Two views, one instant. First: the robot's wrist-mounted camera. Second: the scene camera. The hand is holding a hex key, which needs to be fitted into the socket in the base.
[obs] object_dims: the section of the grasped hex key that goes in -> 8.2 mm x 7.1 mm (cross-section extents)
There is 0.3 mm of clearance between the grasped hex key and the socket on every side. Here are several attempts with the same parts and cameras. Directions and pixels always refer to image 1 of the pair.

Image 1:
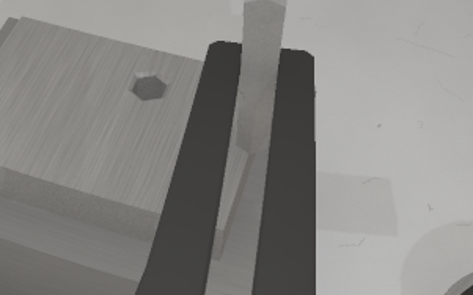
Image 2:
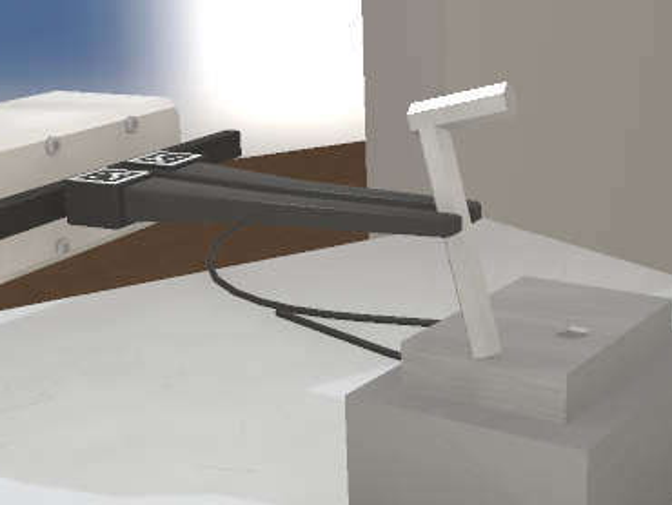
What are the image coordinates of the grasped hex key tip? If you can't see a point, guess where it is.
(252,139)

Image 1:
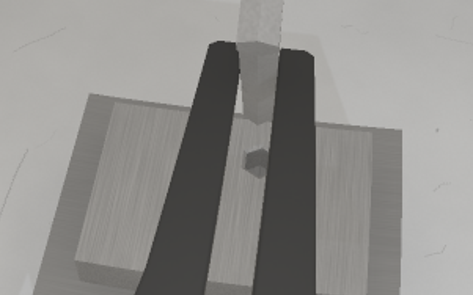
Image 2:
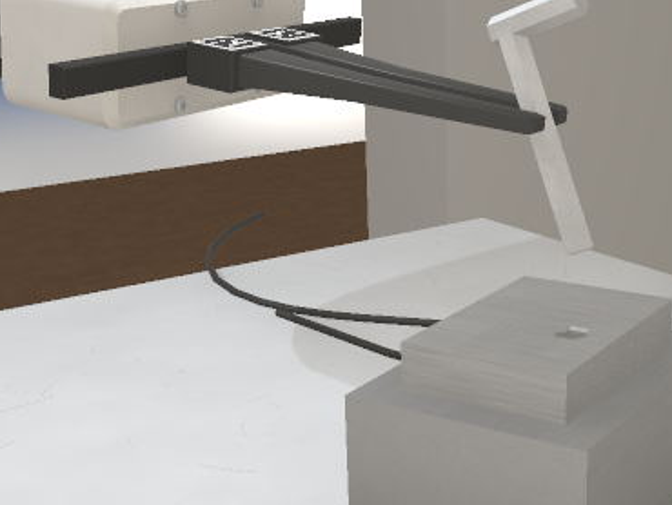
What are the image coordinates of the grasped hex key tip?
(259,109)

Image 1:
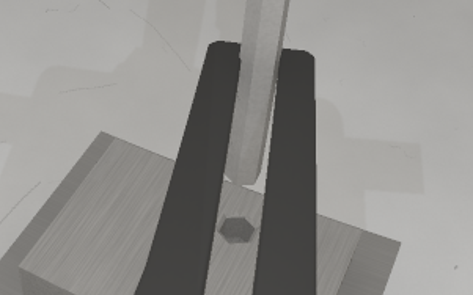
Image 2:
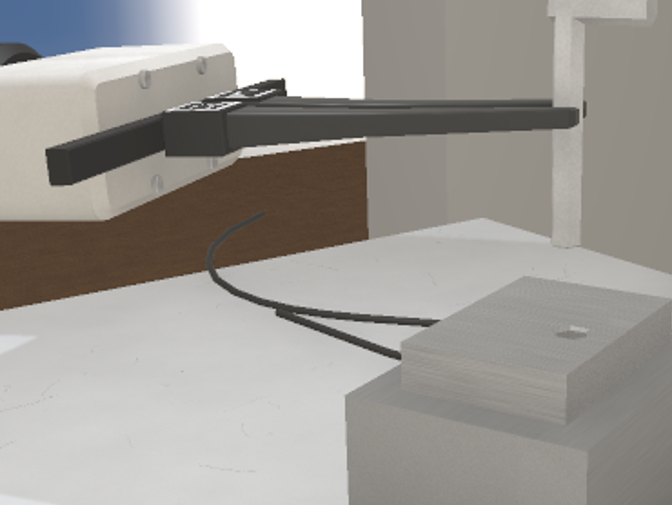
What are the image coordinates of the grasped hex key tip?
(242,174)

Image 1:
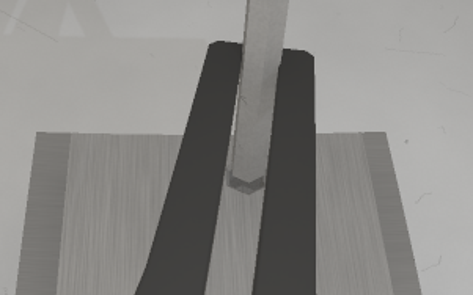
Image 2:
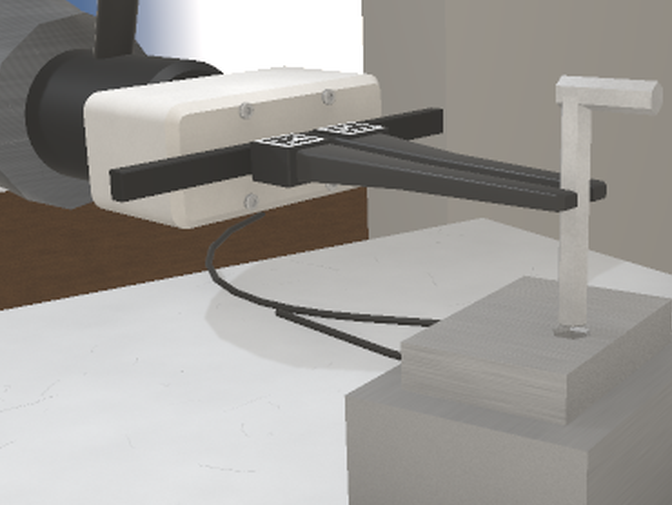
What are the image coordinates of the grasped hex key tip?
(247,169)

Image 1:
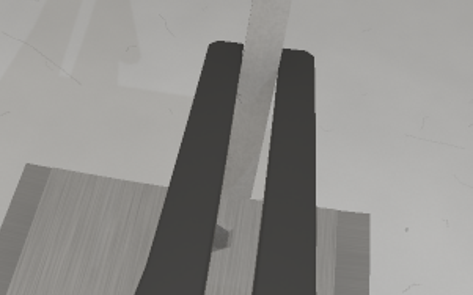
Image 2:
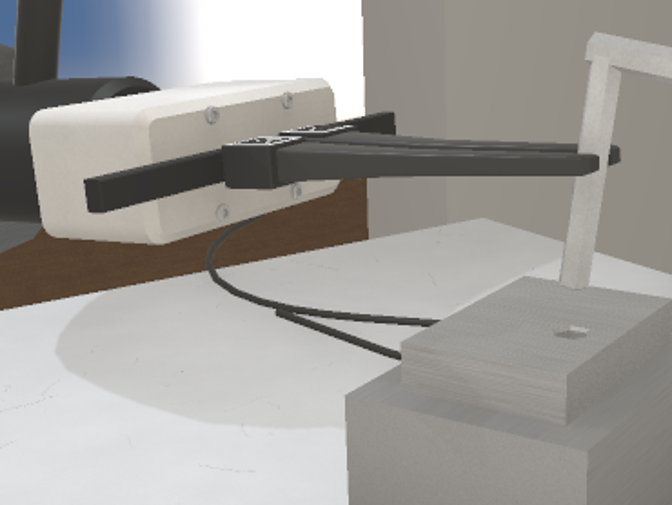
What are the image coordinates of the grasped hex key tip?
(234,191)

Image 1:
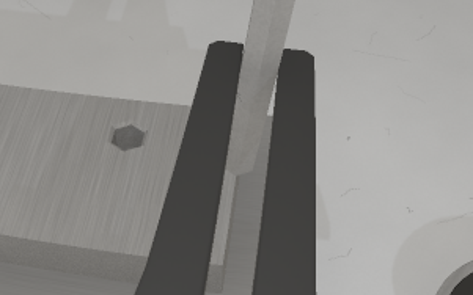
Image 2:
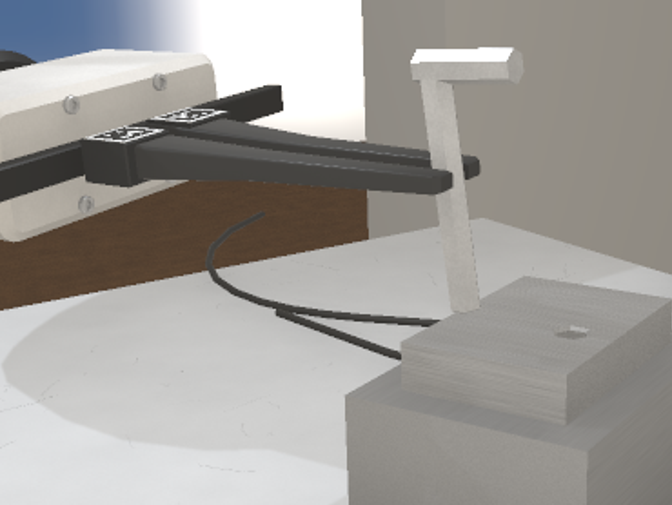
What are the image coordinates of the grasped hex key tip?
(237,162)
